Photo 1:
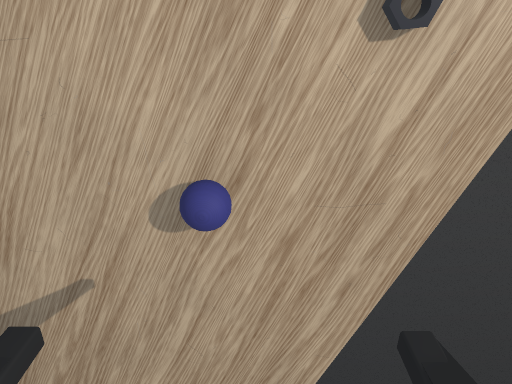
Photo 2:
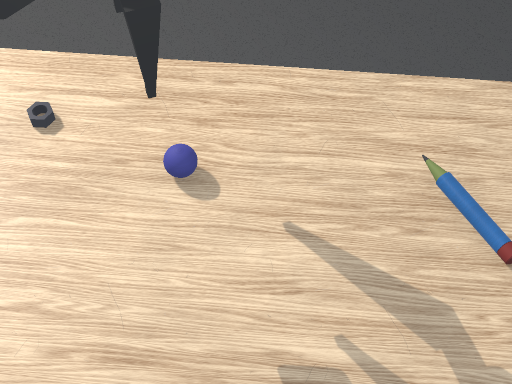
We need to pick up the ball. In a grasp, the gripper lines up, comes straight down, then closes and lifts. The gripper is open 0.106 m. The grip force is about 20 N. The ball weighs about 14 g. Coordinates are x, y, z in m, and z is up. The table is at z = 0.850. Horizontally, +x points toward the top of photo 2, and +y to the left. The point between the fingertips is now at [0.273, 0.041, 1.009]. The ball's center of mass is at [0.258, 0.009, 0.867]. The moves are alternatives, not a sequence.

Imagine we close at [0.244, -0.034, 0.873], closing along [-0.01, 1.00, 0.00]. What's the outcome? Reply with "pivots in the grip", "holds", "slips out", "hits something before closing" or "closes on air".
hits something before closing

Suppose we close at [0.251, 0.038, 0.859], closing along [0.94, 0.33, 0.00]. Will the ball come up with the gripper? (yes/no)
no
